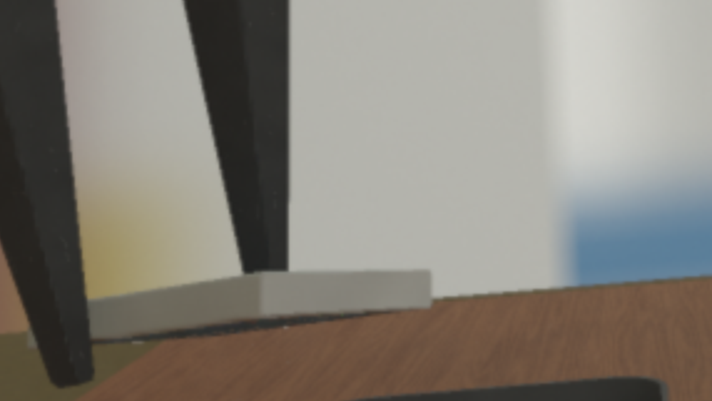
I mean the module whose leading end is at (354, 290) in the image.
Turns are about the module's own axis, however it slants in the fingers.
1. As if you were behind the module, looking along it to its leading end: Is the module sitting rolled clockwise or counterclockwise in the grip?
counterclockwise
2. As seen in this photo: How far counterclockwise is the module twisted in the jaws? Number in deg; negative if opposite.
-12
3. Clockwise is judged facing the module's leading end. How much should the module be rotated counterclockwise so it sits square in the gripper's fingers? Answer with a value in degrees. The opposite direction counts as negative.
12
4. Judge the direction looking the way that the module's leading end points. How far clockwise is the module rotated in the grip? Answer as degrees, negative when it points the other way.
-12
